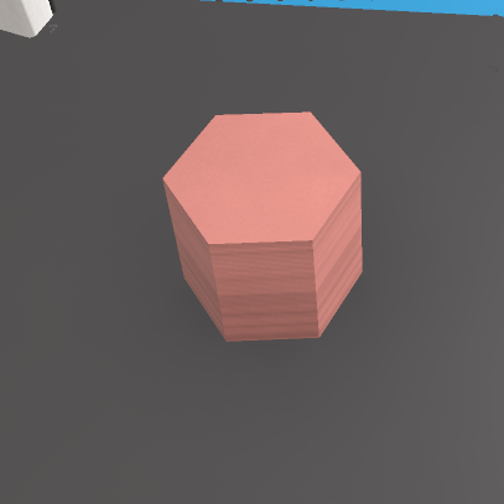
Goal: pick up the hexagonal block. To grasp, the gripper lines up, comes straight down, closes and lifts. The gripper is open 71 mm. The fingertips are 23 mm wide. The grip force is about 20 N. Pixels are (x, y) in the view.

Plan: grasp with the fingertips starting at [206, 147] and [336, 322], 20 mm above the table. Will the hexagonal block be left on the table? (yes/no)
no
